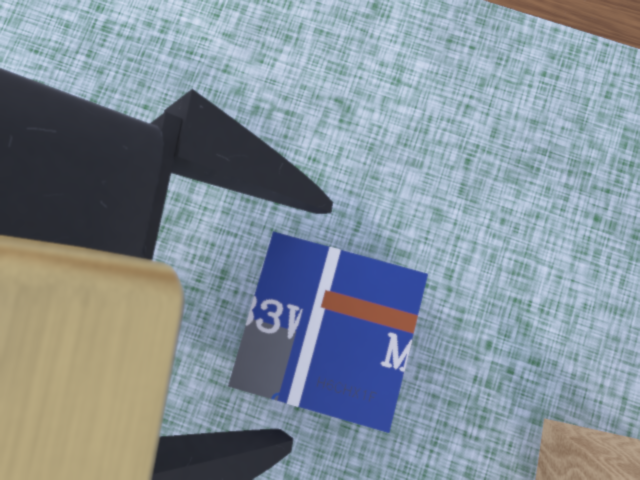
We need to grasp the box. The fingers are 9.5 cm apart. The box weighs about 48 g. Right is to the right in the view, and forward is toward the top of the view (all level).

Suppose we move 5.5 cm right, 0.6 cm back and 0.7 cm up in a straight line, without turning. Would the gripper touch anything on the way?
No
